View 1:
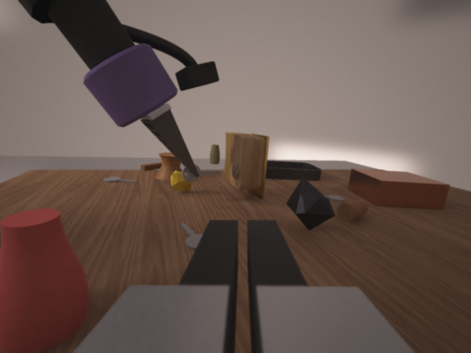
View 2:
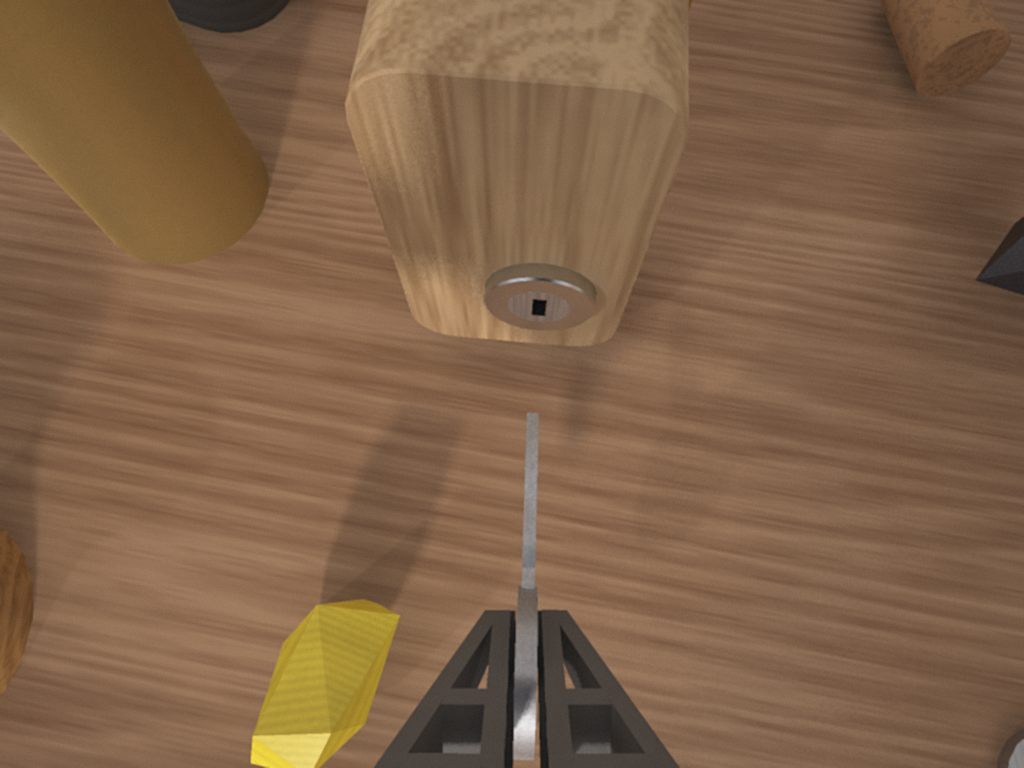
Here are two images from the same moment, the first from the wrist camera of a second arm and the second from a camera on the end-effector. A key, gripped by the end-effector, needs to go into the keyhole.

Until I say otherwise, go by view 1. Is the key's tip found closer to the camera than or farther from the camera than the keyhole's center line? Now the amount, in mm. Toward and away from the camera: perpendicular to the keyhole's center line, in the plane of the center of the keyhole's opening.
0.5 mm closer
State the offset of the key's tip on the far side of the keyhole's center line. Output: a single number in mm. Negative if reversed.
-0.5
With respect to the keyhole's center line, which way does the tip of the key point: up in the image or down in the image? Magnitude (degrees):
1° up
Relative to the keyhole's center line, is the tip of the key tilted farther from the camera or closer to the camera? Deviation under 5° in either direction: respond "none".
none
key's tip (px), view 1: (220, 171)
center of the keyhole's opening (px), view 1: (234, 171)
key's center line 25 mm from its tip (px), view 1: (204, 172)
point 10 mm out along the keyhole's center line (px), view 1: (228, 171)
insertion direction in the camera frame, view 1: [0.92, -0.03, 0.40]
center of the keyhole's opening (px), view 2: (539, 307)
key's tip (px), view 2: (532, 414)
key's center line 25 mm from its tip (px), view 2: (529, 552)
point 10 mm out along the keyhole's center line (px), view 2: (535, 354)
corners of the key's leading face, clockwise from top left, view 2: (527, 412), (538, 412), (538, 415), (527, 415)
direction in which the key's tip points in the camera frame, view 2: [0.03, -0.94, 0.33]
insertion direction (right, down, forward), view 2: [0.09, -0.94, 0.33]
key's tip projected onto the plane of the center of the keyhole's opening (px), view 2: (541, 307)
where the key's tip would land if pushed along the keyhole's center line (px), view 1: (234, 171)
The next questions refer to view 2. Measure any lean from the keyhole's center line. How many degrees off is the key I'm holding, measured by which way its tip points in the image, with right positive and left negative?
-3°
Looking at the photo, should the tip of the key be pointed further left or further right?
It should be pointed further right.
